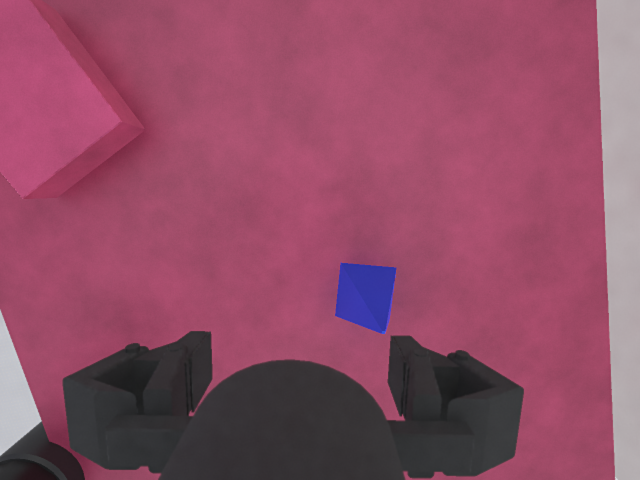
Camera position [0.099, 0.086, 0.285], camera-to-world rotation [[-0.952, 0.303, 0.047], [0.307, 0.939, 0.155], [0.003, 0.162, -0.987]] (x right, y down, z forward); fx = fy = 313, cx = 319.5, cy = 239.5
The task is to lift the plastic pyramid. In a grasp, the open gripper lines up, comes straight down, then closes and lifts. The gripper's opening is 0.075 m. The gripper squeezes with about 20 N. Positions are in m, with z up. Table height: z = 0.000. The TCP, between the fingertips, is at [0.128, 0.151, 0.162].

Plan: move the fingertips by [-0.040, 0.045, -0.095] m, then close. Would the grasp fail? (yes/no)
no

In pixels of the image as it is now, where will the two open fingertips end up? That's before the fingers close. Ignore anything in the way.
[328, 325] and [429, 328]

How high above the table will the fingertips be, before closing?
0.067 m
